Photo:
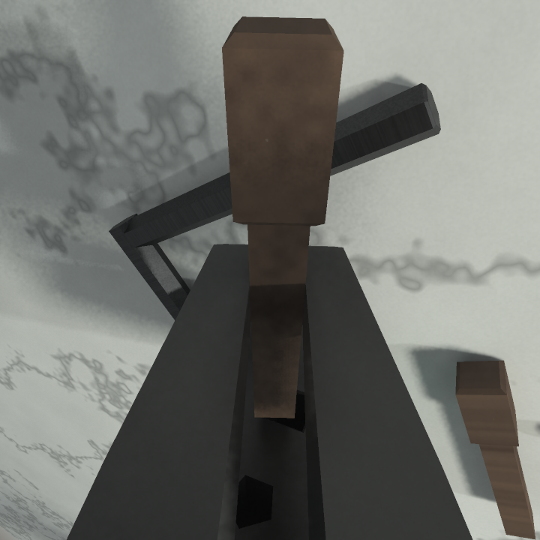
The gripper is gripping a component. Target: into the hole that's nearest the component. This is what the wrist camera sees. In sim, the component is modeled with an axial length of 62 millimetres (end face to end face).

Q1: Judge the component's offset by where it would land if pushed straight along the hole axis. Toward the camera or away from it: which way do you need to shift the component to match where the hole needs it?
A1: Away
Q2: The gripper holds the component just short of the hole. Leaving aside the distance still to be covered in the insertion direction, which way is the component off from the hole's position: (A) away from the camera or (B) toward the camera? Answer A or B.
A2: B
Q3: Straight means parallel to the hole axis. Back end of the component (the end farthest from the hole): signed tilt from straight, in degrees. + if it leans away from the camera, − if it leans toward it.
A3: -3°
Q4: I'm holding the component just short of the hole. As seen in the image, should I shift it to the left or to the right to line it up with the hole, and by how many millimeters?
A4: To the right, 3 mm
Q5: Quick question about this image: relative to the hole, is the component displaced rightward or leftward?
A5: It's displaced leftward.
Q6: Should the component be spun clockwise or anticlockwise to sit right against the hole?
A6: clockwise
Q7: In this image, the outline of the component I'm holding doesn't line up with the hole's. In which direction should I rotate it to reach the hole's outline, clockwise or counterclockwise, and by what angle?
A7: Clockwise, 20°.
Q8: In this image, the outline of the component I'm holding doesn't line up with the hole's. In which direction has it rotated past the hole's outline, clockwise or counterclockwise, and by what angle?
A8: Counterclockwise, 20°.
